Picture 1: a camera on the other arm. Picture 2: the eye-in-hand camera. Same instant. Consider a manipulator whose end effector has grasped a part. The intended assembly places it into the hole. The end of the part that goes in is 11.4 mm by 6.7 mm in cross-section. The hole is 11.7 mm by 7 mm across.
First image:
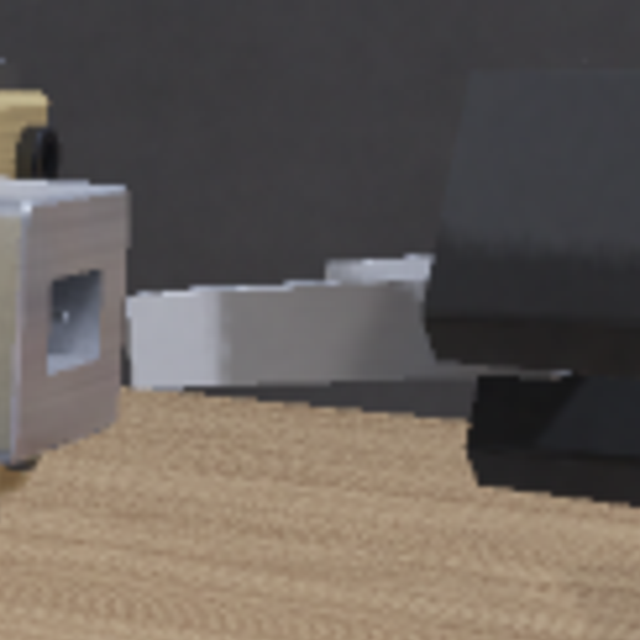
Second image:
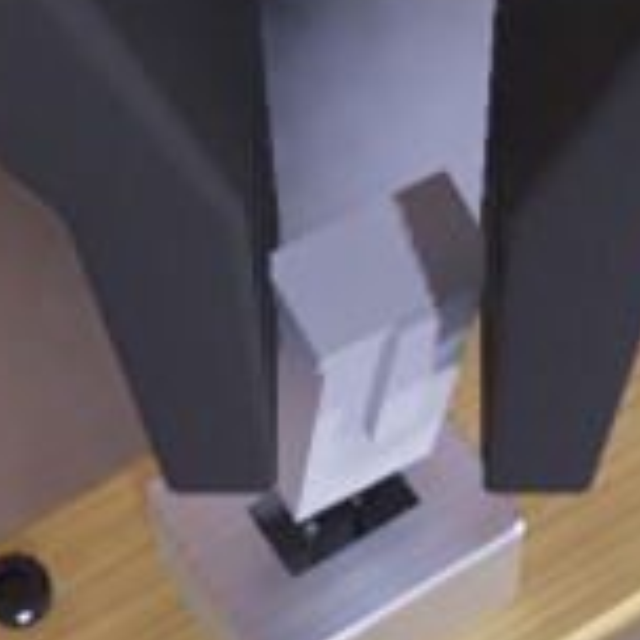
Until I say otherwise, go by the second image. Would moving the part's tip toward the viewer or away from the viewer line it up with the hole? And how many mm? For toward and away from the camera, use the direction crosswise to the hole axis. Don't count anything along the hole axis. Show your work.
The second image: tip at [340, 450], hole at [333, 505]
The first image: tip at [155, 338], hole at [75, 320]
Let g be the gap along the axis, d the offset away from the second image's camera, and s the offset to the right in the second image
s ≈ 0.8 mm
In the second image it looks 3.9 mm out along the axis: 0.43 g + 0.9 d - 0.01 s = 3.9
In the first image it looks 5.9 mm out along the axis: 0.95 g - 0.12 d - 0.29 s = 5.9
Solving: g = 6.6 mm, d = 1.2 mm
=> Toward, 1.2 mm
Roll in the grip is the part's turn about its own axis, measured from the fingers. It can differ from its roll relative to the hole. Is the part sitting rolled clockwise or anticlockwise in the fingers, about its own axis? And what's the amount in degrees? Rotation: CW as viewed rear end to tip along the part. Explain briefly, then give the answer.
Across its tip, its midline runs from [273, 484] to [406, 416]
Square in the fingers, that would run from [263, 446] to [417, 453]
So it's rolled about 30° anticlockwise
=> Anticlockwise, 30 degrees
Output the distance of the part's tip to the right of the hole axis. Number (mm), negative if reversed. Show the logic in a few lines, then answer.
Tip at [340, 450], hole at [333, 505]
Gap along the axis ≈ 6.6 mm
Pushed straight in, it lands at [343, 490]
Its miss has a component of 10.4 px to the right
Scale that way ≈ 12.98 px/mm
Offset = 10.4 / 12.98 = 0.8 mm
=> 0.8
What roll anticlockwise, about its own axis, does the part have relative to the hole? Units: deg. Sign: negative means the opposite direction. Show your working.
Across its tip, its midline runs from [273, 484] to [406, 416]
Matched to the hole, that would run from [275, 487] to [405, 413]
So it's rolled about 2° clockwise
=> -2
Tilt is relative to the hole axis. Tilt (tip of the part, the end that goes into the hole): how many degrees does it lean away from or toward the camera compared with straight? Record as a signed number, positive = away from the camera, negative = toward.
6°
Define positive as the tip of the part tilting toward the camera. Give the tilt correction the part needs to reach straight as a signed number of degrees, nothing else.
6
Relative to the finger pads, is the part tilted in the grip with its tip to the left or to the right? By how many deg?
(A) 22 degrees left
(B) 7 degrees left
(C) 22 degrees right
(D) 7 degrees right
B
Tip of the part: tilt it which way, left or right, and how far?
6° to the right
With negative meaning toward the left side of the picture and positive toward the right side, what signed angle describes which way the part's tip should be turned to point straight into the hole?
+6°
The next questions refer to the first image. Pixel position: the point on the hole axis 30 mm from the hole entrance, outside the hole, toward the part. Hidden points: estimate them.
[488, 357]
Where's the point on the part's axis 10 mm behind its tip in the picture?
[289, 332]
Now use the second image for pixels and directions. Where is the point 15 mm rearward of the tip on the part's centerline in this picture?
[360, 365]
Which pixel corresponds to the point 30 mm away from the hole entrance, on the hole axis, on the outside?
[319, 295]
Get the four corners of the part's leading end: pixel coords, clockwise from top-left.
[251, 445], [384, 378], [429, 454], [296, 523]
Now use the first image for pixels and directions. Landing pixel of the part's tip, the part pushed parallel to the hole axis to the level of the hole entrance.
[69, 330]
